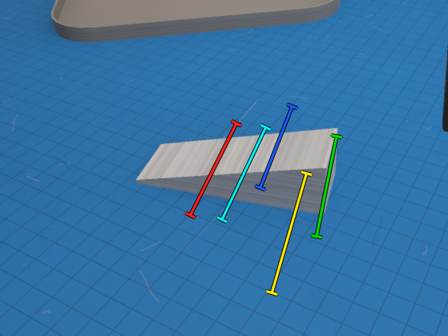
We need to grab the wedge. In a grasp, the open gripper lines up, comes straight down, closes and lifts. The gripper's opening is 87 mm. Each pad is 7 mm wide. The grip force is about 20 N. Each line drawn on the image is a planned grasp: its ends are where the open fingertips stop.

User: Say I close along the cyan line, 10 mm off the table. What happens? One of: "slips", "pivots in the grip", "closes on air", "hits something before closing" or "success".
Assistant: success
